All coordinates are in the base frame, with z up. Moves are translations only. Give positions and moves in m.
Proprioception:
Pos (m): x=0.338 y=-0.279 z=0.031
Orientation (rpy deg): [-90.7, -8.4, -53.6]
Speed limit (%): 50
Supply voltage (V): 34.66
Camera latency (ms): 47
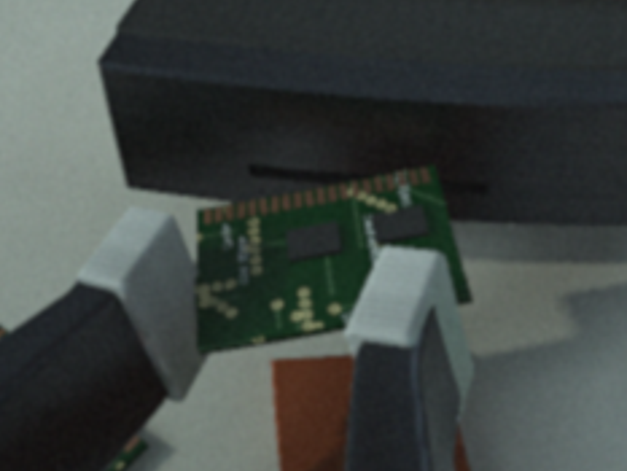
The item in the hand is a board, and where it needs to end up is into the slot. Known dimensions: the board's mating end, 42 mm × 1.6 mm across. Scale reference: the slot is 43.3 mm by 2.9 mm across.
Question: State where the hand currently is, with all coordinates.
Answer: x=0.338 y=-0.279 z=0.031

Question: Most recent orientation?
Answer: [-90.7, -8.4, -53.6]

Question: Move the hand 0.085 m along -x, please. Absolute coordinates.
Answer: x=0.253 y=-0.279 z=0.031
